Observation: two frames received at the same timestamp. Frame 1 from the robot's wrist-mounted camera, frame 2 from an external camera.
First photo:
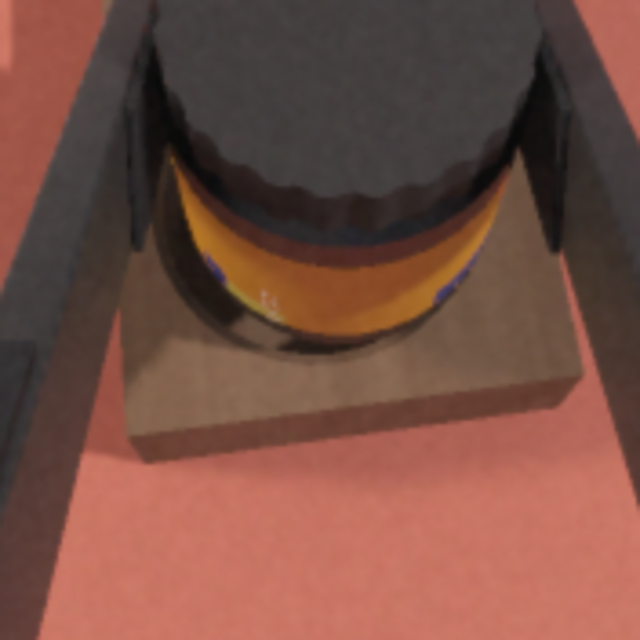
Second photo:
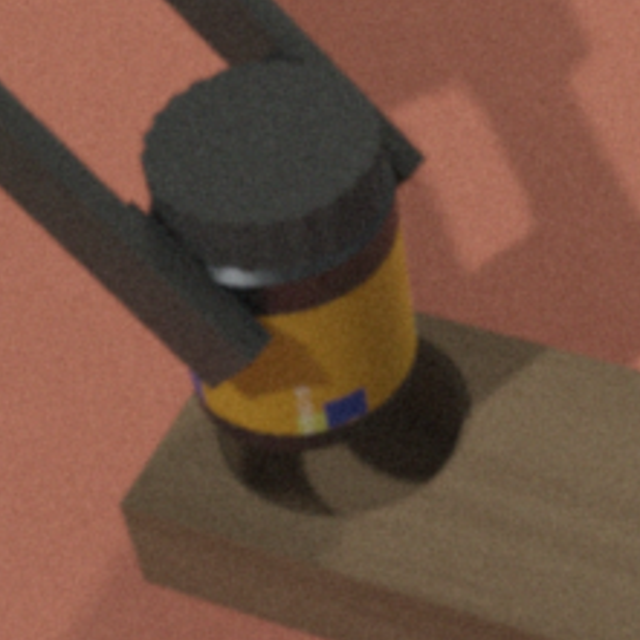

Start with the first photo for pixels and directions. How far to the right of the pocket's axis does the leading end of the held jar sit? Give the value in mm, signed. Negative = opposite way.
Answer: +3.9

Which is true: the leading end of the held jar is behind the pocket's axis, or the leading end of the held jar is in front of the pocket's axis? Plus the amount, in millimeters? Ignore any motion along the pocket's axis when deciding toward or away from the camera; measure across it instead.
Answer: 4.7 mm in front

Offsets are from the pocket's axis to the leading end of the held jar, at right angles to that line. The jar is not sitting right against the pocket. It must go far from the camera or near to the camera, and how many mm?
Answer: Far from the camera, by 4.7 mm.
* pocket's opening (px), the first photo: [315, 195]
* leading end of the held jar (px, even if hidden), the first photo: [339, 193]
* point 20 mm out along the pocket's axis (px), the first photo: [315, 153]
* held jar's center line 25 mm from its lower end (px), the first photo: [341, 134]
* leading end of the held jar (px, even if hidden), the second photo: [306, 372]
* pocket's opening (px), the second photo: [344, 415]
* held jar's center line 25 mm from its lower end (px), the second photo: [289, 288]
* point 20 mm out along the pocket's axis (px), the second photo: [332, 353]
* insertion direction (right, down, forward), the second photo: [0.07, 0.59, 0.81]
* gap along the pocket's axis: 15.4 mm
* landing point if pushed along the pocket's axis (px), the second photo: [316, 419]
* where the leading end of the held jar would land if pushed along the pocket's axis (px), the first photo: [337, 223]
